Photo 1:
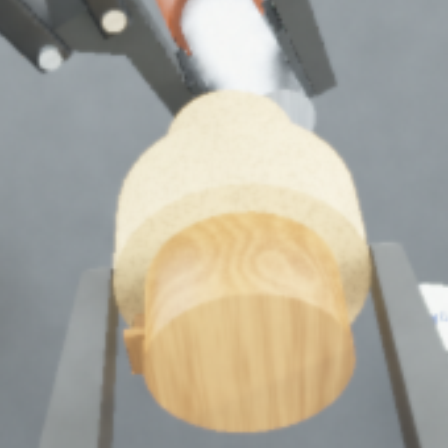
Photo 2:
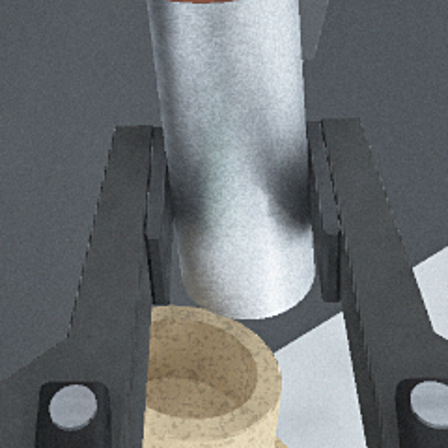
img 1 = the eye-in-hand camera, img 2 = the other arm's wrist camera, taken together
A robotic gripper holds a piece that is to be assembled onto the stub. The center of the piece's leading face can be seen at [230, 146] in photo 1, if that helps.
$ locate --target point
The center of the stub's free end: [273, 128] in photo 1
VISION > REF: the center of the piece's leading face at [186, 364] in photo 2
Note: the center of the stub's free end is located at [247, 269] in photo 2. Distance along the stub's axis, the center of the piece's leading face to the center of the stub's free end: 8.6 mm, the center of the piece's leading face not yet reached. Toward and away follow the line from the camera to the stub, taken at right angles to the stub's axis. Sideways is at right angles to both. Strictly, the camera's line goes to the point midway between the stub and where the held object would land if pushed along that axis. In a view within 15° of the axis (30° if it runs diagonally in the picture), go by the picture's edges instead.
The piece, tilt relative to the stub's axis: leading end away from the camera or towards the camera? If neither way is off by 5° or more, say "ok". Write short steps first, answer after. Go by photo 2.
Leading end at [186, 364]
10 mm back along its center line: [180, 423]
If it were straight, that would be at [192, 416]
The difference has a component of 7.3 px towards the camera
At about 5.86 px/mm, that's 7.3 / 5.86 = 1.2 mm
Its rear end leans asin(1.2 / 10) = 7° that way, so its leading end points away from the camera
Final answer: away

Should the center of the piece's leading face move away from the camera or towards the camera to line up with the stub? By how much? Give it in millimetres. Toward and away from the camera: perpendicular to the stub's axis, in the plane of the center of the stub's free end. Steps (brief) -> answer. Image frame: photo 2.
Photo 2: leading end at [186, 364], stub at [247, 269]
Photo 1: leading end at [230, 146], stub at [273, 128]
Let g be the gap along the axis, d the offset away from photo 2's camera, and s the offset to the right in photo 2
s ≈ -10.4 mm
In photo 2 it looks 12.2 mm out along the axis: 0.75 g - 0.66 d - 0.03 s = 12.2
In photo 1 it looks -1.1 mm out along the axis: 0.65 g + 0.76 d + 0.05 s = -1.1
Solving: g = 8.7 mm, d = -8.2 mm
Final answer: 8.2 mm away

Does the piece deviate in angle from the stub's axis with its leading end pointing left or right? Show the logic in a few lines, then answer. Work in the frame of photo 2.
Leading end at [186, 364]
10 mm back along its center line: [180, 423]
If it were straight, that would be at [192, 416]
The difference has a component of 13.0 px left
At about 6.82 px/mm, that's 13.0 / 6.82 = 1.9 mm
Its rear end leans asin(1.9 / 10) = 11° that way, so its leading end points right
Final answer: right
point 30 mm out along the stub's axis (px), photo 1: [318, 214]
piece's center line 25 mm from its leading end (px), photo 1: [236, 220]
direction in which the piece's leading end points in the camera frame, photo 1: [-0.03, -0.74, 0.67]
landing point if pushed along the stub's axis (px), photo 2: [180, 317]
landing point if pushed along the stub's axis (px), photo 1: [220, 122]

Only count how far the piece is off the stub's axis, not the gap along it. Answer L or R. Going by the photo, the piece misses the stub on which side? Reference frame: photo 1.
L

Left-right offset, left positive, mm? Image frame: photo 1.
10.2 mm
